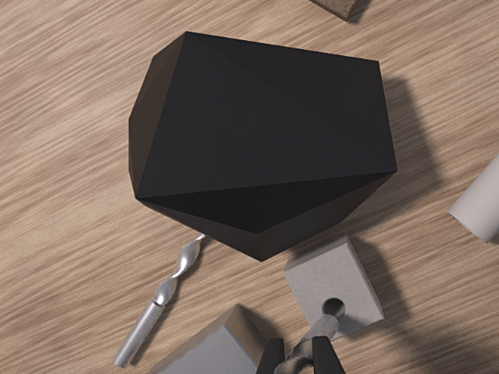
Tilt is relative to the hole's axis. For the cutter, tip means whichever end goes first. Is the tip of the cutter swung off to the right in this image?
Yes.
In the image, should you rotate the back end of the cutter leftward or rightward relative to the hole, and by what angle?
Rightward, 9°
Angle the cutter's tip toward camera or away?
toward
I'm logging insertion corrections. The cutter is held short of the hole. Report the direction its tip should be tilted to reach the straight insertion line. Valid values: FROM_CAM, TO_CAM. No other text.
TO_CAM
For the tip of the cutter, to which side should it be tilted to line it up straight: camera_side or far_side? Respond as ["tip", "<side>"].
["tip", "camera_side"]
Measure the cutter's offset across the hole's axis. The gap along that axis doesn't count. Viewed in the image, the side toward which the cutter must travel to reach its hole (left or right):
Right
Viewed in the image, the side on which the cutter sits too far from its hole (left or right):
Left
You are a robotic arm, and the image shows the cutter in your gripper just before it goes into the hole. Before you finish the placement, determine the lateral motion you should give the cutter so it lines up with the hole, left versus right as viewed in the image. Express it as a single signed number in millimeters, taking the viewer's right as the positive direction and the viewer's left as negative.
+1.9 mm
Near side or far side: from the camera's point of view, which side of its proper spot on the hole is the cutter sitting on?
Far side
